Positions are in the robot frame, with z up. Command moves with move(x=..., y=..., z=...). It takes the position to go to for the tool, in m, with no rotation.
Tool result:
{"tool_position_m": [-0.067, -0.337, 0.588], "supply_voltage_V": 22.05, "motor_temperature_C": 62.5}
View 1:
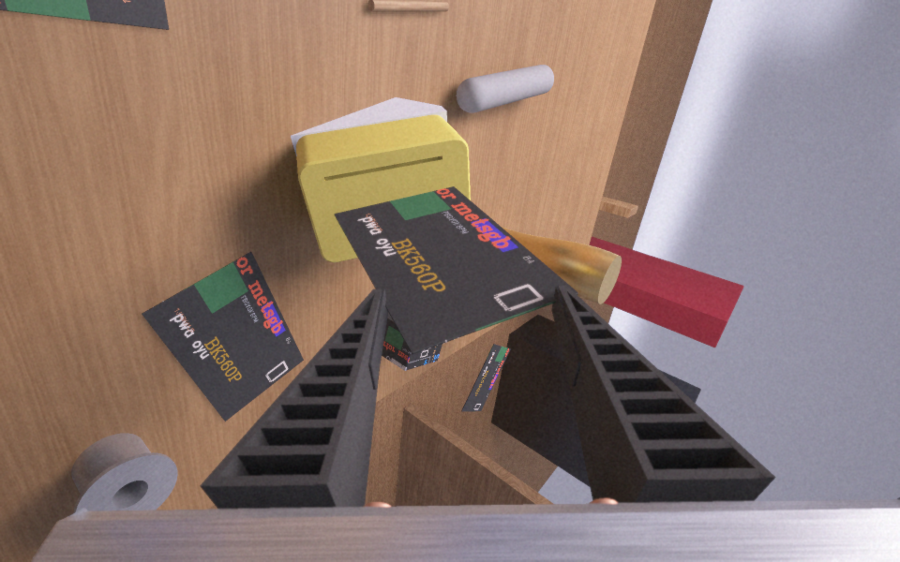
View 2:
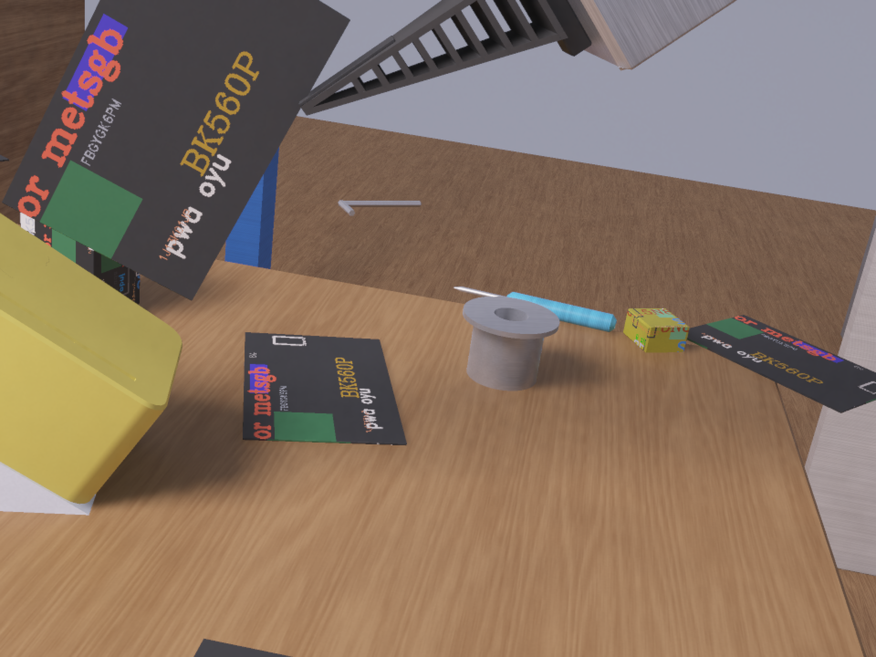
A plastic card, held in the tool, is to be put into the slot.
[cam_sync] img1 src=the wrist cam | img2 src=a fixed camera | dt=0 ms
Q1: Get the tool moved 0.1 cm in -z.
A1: move(x=-0.067, y=-0.337, z=0.587)
